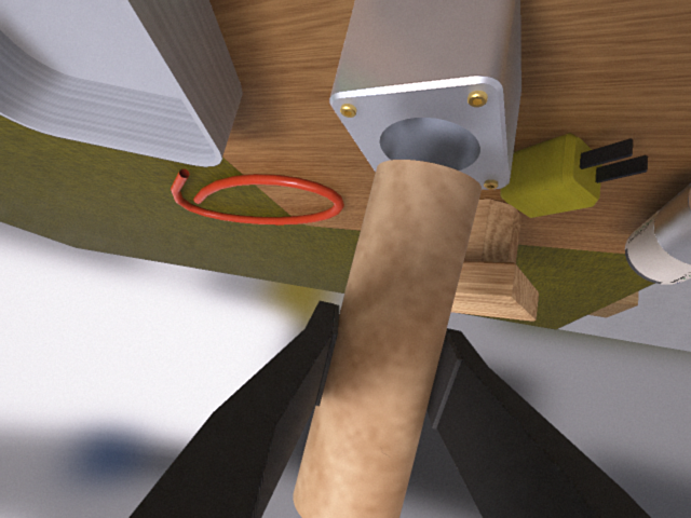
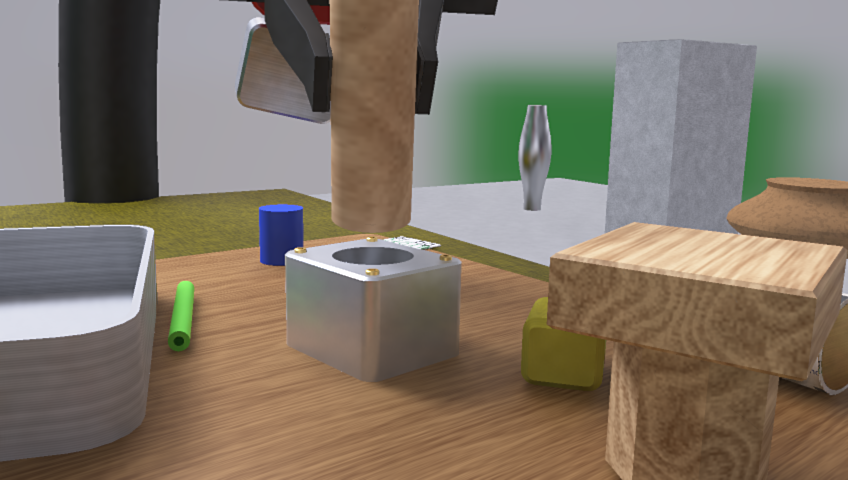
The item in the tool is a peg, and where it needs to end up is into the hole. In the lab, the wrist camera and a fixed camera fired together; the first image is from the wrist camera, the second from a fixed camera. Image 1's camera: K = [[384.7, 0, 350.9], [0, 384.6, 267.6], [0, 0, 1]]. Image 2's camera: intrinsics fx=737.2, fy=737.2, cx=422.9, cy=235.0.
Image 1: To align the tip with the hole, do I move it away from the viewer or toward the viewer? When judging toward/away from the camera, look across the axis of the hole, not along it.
away
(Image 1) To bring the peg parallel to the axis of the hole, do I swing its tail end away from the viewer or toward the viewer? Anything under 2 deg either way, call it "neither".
toward
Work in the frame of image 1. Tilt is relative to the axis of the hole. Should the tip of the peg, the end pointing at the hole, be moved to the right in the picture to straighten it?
No
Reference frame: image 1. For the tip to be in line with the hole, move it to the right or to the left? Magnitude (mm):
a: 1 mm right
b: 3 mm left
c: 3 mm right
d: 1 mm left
d
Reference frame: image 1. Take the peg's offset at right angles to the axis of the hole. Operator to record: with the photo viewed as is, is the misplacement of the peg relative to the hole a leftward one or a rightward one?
Rightward
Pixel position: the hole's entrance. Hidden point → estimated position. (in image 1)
(428, 148)
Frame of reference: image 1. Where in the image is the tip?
(427, 180)
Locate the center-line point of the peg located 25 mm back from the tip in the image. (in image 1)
(405, 266)
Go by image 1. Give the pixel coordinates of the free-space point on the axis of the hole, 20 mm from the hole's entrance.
(417, 209)
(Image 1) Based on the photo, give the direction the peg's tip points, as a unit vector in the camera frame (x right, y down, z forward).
[0.25, -0.97, 0.02]
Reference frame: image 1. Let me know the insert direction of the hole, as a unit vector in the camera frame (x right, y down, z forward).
[0.21, -0.95, 0.22]
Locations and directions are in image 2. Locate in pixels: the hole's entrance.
(372, 255)
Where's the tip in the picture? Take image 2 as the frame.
(371, 217)
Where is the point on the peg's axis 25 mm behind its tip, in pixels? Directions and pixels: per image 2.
(372, 152)
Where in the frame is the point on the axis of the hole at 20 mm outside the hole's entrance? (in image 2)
(373, 201)
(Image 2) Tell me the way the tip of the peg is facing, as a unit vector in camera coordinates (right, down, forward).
[-0.04, 0.92, 0.38]
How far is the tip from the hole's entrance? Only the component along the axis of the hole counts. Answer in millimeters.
13 mm
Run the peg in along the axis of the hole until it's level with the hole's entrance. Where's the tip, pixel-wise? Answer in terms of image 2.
(371, 252)
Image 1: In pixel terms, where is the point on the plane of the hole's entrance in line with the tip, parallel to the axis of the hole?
(435, 139)
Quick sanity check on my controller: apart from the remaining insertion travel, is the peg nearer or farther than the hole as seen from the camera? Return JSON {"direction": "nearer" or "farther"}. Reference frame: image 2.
{"direction": "farther"}
